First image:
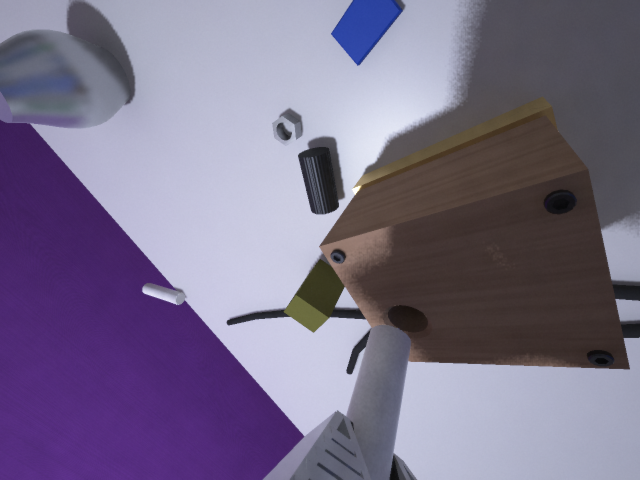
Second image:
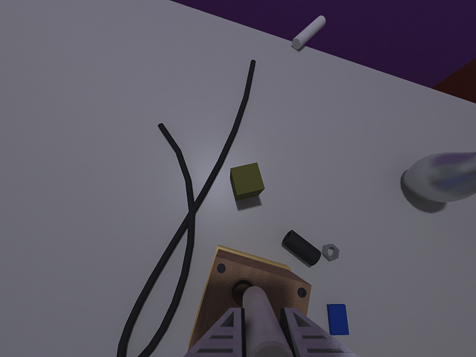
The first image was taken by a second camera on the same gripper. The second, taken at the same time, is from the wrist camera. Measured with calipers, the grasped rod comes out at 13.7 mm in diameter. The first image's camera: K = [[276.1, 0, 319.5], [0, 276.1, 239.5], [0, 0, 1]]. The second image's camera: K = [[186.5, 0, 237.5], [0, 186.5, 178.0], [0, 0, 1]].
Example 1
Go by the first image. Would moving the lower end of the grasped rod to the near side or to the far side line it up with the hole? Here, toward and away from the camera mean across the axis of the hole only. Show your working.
The first image: tip at (390, 336), hole at (406, 322)
The second image: tip at (254, 299), hole at (243, 293)
Let g be the gap along the axis, d the offset away from the first image's camera, and s the offset to the right in the first image
s ≈ -4.1 mm
In the first image it looks 5.9 mm out along the axis: 0.78 g + 0.62 d + 0.01 s = 5.9
In the second image it looks 4.2 mm out along the axis: 0.3 g - 0.86 d + 0.42 s = 4.2
Solving: g = 10.2 mm, d = -3.3 mm
Answer: Far side

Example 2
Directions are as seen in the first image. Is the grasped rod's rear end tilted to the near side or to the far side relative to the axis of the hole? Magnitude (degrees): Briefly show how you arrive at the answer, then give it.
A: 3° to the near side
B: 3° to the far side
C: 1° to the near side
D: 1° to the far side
If it were straight, the grasped rod would be seen about 55° from end-on
It's seen about 58° from end-on
Its rear end leans 58 - 55 = 3° to the far side, so its tip points to the near side
Answer: B

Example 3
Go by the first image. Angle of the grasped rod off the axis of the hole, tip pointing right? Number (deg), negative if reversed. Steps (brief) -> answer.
Tip at (390, 336)
30 mm back along its center line: (368, 432)
If it were straight, that would be at (365, 429)
The difference has a component of 3.8 px right
At about 4.07 px/mm, that's 3.8 / 4.07 = 0.9 mm
Its rear end leans asin(0.9 / 30) = 2° that way, so its tip points left
Answer: -2

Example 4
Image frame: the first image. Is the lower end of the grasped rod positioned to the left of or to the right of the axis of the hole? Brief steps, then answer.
Tip at (390, 336), hole at (406, 322)
Gap along the axis ≈ 10.4 mm
Pushed straight in, it lands at (396, 313)
Its miss has a component of 11.9 px left
Scale that way ≈ 2.88 px/mm
Offset = 11.9 / 2.88 = 4.1 mm
Answer: Left

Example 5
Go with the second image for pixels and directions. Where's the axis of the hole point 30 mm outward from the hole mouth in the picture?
(249, 316)

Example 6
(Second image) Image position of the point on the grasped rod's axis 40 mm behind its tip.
(264, 338)

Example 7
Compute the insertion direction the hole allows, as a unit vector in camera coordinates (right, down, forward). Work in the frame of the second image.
[-0.06, 0.26, 0.96]

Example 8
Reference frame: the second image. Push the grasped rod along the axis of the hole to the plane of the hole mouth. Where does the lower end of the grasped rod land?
(252, 293)

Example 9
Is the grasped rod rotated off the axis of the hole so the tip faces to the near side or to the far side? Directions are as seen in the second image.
Far side

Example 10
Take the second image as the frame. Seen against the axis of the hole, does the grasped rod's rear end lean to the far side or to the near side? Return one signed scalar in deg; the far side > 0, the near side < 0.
-2
